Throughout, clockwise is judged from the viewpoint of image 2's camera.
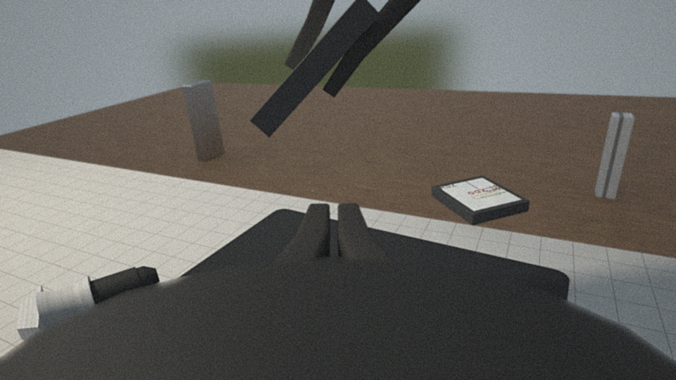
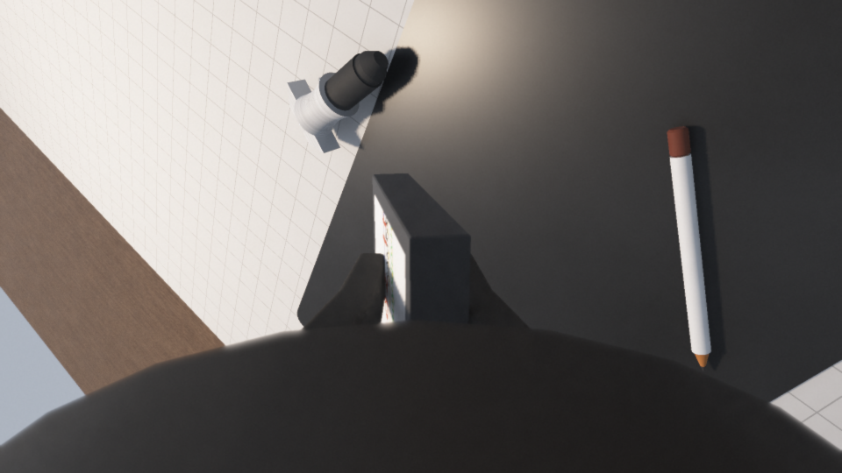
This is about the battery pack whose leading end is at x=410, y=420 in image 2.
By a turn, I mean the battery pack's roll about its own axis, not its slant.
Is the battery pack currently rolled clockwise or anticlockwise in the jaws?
Anticlockwise
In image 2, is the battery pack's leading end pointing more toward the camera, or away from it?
Away
